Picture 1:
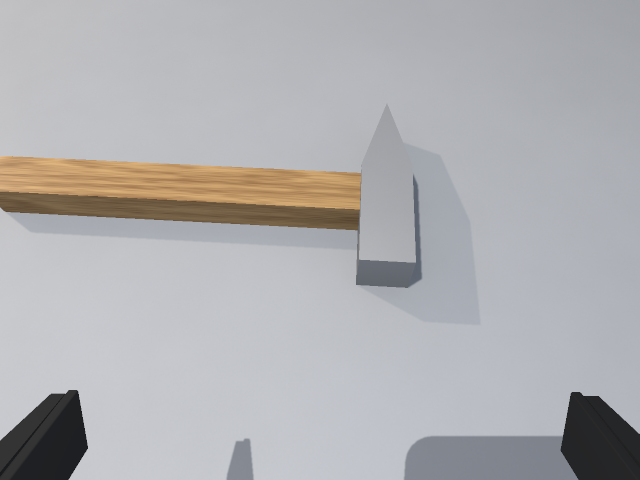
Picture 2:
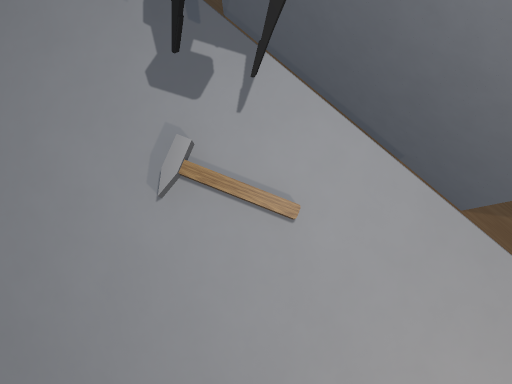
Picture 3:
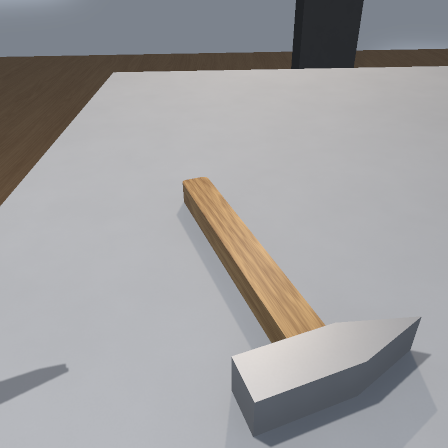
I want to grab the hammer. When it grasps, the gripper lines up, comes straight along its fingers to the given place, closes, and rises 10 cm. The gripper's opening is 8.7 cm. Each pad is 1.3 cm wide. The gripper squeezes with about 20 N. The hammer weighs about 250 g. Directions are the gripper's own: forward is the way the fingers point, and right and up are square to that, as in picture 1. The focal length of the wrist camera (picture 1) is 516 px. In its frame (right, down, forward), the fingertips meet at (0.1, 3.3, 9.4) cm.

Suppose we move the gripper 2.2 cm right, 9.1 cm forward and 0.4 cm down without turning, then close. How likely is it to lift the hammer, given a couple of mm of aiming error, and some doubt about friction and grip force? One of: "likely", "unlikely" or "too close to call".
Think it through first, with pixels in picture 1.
Open fingertips: (263, 259) and (512, 260)
Their height above the table: 3.0 cm
Way in: clear.
Between the pads: nothing. They close 0.9 cm short of it.
Answer: unlikely

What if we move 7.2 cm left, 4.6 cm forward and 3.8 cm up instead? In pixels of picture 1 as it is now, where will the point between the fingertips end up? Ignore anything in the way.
(28, 162)

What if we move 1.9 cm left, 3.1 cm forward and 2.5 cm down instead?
(249, 422)

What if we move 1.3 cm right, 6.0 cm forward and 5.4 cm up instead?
(373, 92)

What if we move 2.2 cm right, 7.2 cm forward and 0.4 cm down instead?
(394, 281)

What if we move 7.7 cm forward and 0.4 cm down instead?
(323, 275)
